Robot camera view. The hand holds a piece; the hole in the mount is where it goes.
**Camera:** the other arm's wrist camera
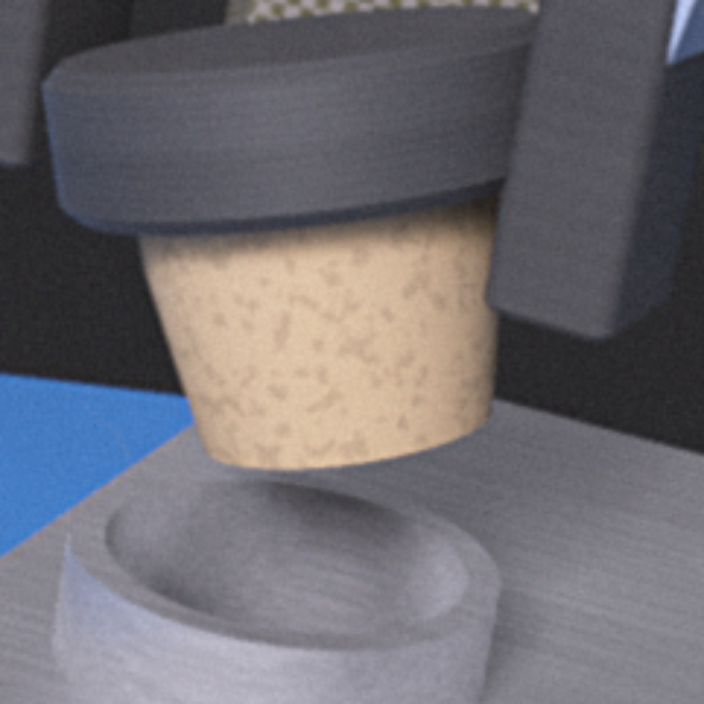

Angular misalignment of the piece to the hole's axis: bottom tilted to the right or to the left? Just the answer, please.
Right
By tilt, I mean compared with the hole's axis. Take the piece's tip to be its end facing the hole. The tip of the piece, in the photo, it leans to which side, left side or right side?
right
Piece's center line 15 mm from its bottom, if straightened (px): [390, 190]
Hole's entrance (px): [288, 552]
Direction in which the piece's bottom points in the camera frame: [0.09, 0.98, 0.20]
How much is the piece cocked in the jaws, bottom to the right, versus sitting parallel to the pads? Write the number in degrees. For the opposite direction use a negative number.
17.4
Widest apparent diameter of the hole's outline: 364 px
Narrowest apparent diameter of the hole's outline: 146 px
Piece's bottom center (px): [348, 426]
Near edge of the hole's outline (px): [273, 629]
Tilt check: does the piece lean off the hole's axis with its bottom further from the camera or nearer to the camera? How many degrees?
6.0° nearer
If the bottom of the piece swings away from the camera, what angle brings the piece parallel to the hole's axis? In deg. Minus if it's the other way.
6.0
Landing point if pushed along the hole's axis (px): [325, 560]
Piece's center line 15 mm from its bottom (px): [318, 182]
